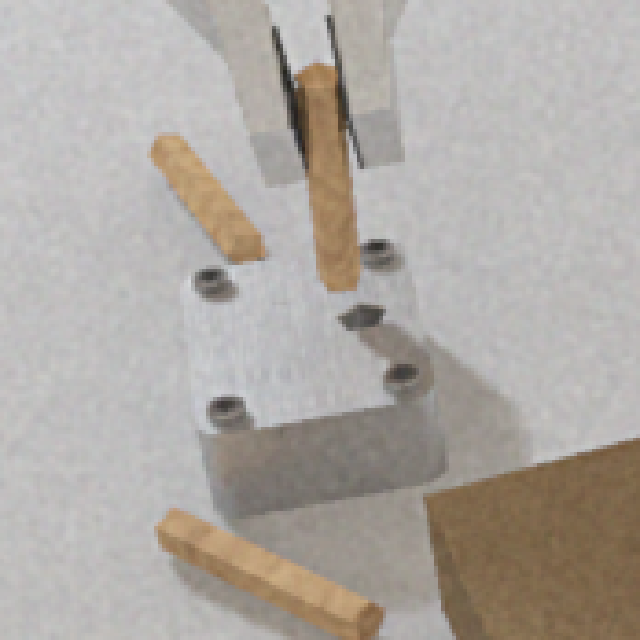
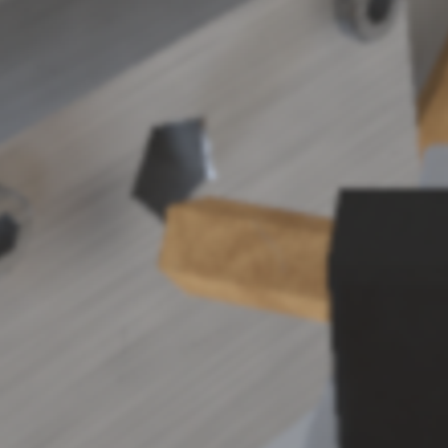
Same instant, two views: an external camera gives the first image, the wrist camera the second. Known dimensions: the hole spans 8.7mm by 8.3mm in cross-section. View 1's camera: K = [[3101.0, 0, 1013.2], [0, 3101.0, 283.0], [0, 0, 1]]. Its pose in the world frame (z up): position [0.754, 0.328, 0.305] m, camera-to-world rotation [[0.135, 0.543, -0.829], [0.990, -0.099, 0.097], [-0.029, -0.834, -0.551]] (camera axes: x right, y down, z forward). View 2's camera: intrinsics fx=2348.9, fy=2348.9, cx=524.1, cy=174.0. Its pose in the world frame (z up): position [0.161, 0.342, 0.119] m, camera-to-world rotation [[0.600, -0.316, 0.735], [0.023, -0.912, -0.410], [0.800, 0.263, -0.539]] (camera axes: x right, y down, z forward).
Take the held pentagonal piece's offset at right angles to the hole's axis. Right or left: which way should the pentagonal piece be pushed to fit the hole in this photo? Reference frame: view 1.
It should be pushed to the right.
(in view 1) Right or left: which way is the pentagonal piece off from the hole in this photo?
It's off to the left.
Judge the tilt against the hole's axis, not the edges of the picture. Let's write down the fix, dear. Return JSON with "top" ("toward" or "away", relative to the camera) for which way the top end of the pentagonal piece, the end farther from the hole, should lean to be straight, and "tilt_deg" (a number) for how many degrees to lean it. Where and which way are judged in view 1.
{"top": "away", "tilt_deg": 9.7}
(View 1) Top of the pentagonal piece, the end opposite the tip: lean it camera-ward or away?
Away
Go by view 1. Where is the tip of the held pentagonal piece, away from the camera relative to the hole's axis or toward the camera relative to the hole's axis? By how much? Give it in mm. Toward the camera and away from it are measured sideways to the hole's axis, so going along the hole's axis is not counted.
4.7 mm away
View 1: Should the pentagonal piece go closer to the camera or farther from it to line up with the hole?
Closer
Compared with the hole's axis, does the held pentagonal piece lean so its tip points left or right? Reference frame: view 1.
left
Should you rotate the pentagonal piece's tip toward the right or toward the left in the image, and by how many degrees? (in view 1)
Toward the right, 2.8°
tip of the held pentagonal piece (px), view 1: [341, 281]
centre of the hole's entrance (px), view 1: [361, 316]
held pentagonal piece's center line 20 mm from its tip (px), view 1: [331, 196]
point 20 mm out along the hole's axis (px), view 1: [345, 222]
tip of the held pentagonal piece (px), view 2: [182, 241]
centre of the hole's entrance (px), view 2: [174, 169]
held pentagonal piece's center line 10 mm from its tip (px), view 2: [292, 262]
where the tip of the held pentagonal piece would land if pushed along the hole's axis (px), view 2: [136, 223]
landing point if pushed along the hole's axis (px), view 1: [345, 304]
